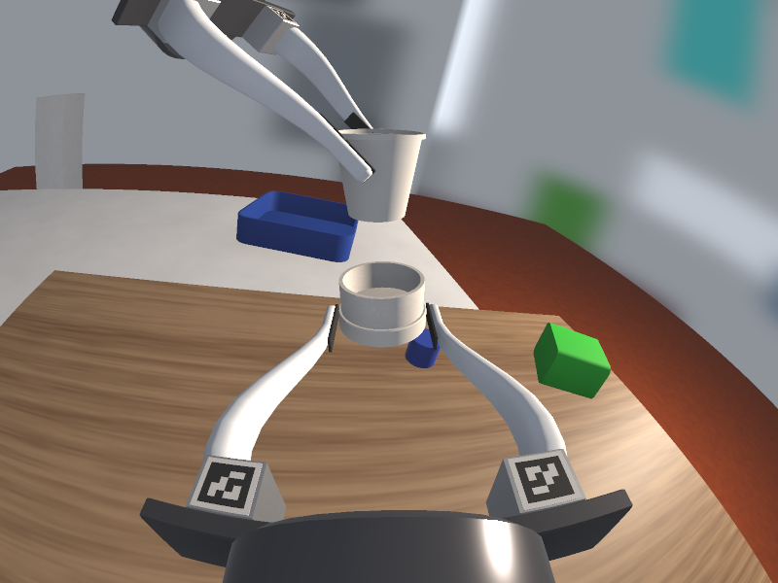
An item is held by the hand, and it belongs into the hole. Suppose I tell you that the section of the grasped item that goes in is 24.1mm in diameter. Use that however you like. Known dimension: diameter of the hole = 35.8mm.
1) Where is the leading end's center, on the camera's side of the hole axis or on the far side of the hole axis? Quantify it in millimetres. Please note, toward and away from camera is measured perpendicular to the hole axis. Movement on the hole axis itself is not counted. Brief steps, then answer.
Leading end at [376, 213], hole at [381, 278]
Gap along the axis ≈ 30.3 mm
Pushed straight in, it lands at [377, 277]
Its miss has a component of 1.0 px away from the camera
Scale that way ≈ 0.95 px/mm
Offset = 1.0 / 0.95 = 1.1 mm
Final answer: far side, 1.1 mm
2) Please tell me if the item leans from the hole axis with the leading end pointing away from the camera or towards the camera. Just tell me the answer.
away
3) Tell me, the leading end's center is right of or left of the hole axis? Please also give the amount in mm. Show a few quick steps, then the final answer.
Leading end at [376, 213], hole at [381, 278]
Gap along the axis ≈ 30.3 mm
Pushed straight in, it lands at [377, 277]
Its miss has a component of 3.9 px left
Scale that way ≈ 2.18 px/mm
Offset = 3.9 / 2.18 = 1.8 mm
Final answer: left, 1.8 mm
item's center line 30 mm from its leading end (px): [378, 143]
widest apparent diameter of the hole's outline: 78 px
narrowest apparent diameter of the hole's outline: 34 px
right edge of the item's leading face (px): [404, 213]
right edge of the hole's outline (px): [420, 277]
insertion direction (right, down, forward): [0.00, 0.88, 0.47]
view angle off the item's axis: 73°
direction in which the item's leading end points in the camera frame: [-0.03, 0.86, 0.50]
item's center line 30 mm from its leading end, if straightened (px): [375, 143]
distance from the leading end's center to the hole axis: 2.1 mm
